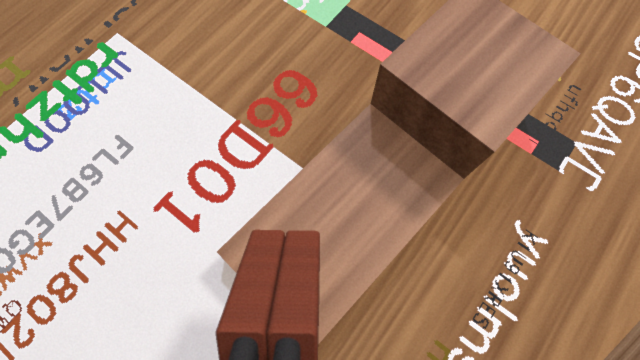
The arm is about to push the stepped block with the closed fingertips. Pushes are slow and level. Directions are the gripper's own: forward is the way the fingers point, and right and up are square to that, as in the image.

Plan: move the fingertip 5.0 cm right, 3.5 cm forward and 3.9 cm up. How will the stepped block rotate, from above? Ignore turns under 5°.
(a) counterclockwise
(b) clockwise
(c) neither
c

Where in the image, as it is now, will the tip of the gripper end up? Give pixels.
(444, 105)

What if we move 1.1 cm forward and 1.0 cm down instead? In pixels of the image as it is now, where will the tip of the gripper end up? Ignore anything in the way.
(290, 270)

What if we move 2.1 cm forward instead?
(292, 228)
